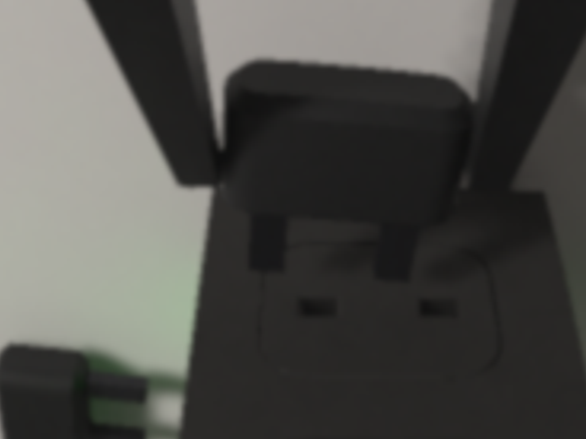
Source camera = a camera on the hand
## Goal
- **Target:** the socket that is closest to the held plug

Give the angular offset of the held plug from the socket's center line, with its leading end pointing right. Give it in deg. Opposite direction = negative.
-5

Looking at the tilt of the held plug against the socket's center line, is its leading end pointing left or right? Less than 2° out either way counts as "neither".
Left

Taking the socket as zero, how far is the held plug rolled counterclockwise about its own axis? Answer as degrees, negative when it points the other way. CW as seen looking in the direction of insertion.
-1

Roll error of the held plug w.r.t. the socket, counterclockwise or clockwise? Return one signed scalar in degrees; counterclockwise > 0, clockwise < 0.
-1

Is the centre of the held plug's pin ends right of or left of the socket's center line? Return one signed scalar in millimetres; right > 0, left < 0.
-9
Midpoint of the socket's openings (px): (379, 305)
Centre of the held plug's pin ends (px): (328, 270)
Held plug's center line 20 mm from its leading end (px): (339, 182)
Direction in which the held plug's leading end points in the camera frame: [-0.07, 0.57, 0.82]
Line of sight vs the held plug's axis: 47°
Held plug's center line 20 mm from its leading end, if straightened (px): (328, 181)
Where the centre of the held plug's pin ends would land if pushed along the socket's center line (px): (329, 300)
